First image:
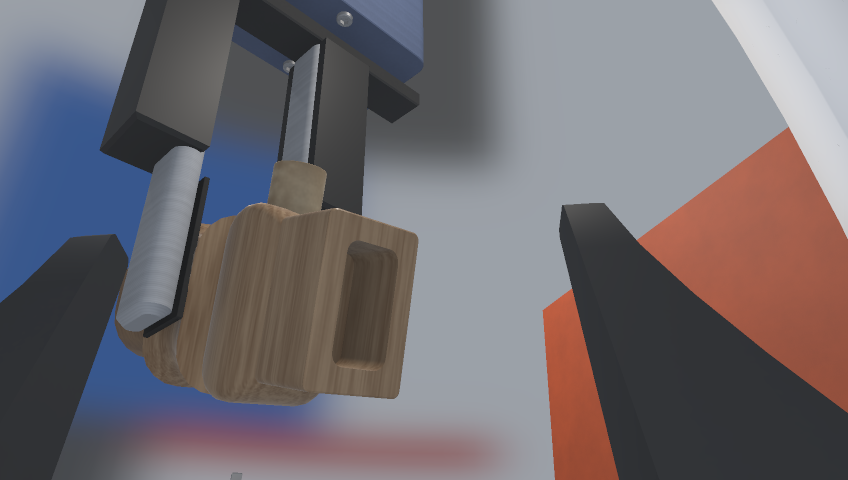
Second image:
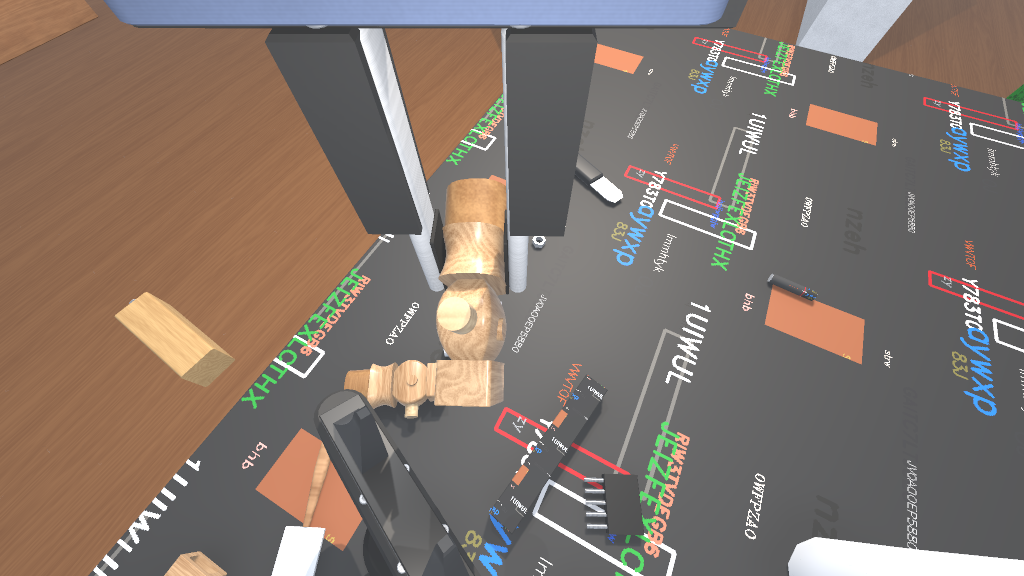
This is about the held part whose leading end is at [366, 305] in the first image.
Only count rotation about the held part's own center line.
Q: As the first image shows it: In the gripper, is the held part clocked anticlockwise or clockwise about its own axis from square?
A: Anticlockwise

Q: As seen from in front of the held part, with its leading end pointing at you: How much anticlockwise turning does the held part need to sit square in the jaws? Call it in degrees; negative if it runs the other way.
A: -7

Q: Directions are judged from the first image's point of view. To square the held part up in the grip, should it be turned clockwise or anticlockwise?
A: Clockwise
